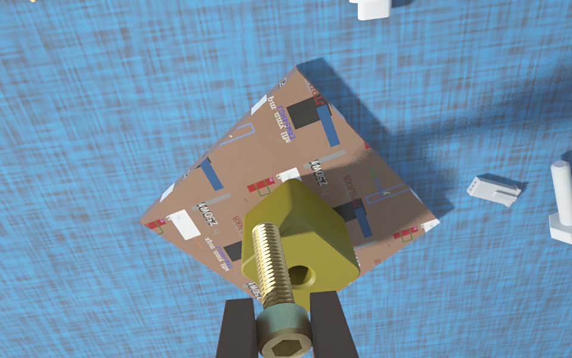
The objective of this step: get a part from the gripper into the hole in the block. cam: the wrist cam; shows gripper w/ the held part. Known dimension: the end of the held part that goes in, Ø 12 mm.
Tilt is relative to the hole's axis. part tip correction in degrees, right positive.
5

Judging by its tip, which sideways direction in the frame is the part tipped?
Left

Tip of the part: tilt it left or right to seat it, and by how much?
Right by 5°

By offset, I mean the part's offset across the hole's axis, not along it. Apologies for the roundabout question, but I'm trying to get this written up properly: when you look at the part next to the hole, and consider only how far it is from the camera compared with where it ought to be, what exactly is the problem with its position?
It's too close to the camera

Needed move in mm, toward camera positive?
-30.6 mm

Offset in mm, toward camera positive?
30.6 mm

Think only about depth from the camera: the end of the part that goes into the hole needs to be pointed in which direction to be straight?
Away from the camera

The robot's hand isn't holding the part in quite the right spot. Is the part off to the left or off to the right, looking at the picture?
It's off to the left.

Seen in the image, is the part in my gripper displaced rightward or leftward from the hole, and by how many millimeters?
Leftward, 13.4 mm

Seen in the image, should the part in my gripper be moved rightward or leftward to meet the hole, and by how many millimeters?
Rightward, 13.4 mm
